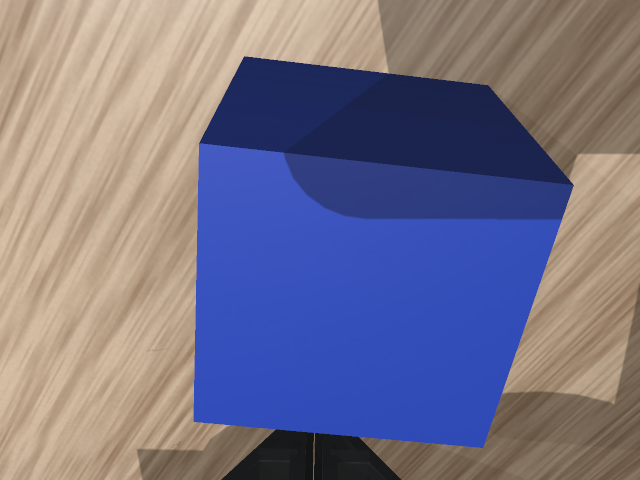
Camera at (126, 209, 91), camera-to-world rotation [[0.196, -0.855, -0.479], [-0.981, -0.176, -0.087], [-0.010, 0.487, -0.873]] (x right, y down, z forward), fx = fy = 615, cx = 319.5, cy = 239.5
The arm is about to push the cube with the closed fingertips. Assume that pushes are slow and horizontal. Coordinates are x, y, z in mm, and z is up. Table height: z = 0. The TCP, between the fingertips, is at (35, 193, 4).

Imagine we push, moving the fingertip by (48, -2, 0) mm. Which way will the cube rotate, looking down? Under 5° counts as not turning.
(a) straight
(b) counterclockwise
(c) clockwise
b
